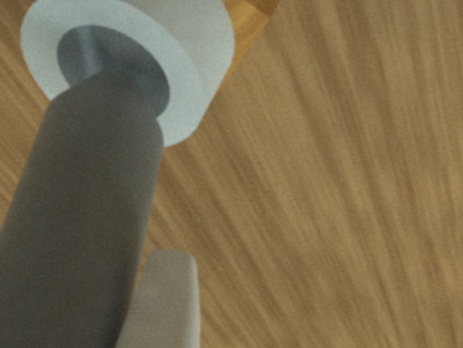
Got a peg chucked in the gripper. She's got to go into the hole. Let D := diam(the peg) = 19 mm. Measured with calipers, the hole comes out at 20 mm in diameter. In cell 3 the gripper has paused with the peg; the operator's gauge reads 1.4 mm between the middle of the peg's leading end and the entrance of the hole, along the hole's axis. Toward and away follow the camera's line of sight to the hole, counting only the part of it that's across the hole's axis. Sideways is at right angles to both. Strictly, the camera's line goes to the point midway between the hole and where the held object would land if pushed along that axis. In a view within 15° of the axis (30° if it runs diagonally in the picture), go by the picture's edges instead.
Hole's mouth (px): [114, 76]
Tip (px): [116, 95]
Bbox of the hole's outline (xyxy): [57, 25, 170, 121]
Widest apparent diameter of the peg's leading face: 63 px
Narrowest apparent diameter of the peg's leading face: 45 px
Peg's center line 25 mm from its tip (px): [90, 186]
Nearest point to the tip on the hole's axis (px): [111, 80]

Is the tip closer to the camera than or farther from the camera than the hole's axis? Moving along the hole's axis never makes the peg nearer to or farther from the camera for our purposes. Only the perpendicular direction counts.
Farther

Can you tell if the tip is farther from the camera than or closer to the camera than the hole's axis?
Farther

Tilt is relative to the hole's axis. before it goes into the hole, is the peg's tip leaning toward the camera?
no

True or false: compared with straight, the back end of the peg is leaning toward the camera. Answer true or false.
true

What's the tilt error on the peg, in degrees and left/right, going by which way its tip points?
9.4° left
